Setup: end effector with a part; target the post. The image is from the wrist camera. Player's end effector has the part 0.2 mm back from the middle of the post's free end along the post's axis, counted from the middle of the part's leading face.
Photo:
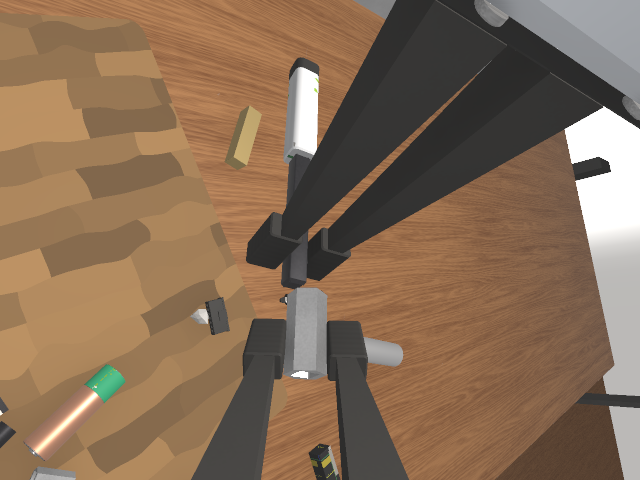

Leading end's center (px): [307, 294]
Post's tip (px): [293, 286]
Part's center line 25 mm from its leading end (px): [305, 371]
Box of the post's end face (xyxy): [282, 281, 304, 290]
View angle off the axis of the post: 66°
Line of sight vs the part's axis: 67°
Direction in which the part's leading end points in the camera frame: [0.02, -0.86, 0.51]
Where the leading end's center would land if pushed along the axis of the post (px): [307, 293]
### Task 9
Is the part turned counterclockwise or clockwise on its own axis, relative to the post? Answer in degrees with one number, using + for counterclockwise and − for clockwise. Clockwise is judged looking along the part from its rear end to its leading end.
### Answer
-1
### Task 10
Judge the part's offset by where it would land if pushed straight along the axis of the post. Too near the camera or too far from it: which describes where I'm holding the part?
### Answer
Too far from it.
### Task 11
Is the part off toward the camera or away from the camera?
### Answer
away from the camera
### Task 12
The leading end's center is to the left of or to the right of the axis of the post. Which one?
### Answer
Right
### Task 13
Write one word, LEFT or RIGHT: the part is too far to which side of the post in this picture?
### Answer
RIGHT
